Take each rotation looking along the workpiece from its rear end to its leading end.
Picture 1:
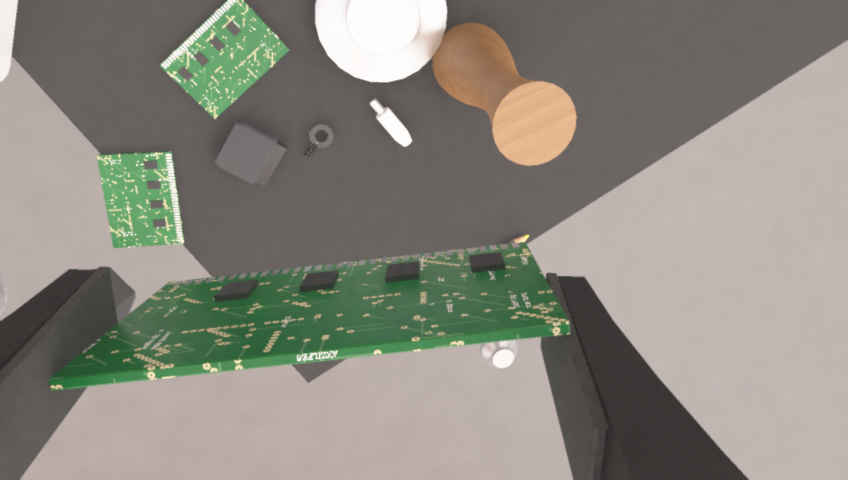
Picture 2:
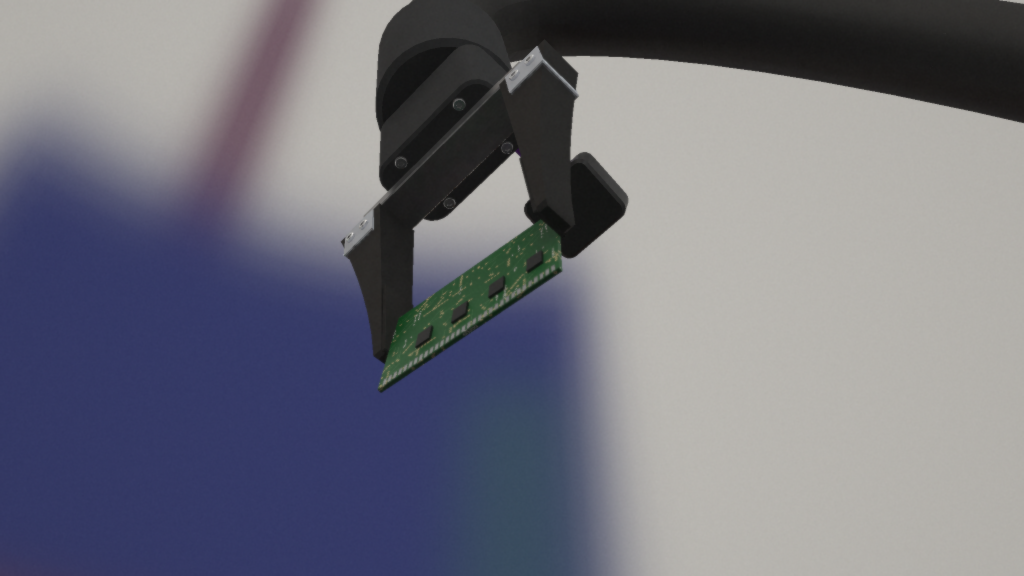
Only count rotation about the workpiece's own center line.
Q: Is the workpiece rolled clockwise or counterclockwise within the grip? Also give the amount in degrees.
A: counterclockwise, 7 degrees
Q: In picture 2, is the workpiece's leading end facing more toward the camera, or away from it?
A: toward
